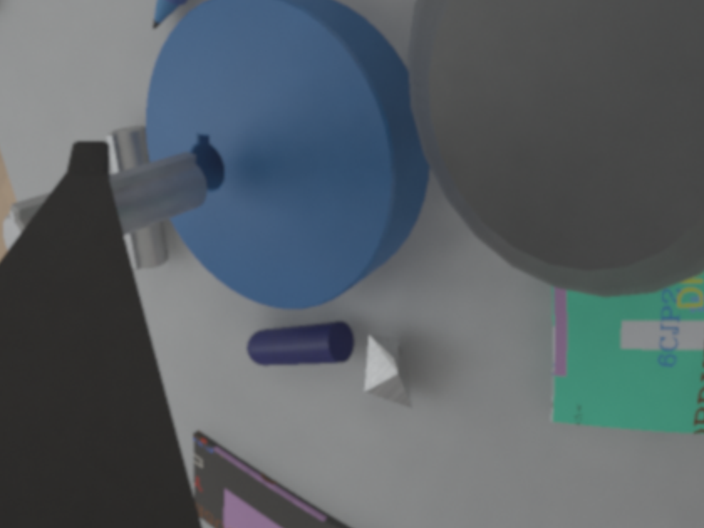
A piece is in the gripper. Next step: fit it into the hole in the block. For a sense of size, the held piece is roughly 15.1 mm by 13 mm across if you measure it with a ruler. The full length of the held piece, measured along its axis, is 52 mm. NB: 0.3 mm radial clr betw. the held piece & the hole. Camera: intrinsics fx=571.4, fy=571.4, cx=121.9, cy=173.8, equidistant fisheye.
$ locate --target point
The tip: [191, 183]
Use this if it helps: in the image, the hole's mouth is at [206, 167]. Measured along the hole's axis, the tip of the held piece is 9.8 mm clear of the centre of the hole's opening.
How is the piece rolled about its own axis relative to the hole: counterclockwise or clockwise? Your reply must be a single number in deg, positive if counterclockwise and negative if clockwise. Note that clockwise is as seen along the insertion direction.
-13
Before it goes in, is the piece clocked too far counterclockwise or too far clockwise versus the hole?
clockwise
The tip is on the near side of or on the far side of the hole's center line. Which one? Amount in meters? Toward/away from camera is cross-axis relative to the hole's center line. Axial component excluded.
Near side, 0.004 m
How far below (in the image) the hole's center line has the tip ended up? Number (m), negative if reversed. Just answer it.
0.003
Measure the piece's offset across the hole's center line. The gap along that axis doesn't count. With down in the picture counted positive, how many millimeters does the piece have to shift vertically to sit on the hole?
-3 mm
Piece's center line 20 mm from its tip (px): [131, 203]
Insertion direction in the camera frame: [0.80, -0.24, 0.55]
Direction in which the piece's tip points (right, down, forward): [0.80, -0.24, 0.55]
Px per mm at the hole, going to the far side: 2.4
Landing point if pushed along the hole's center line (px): [217, 174]
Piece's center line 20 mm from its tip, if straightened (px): [131, 203]
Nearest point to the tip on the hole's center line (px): [180, 175]
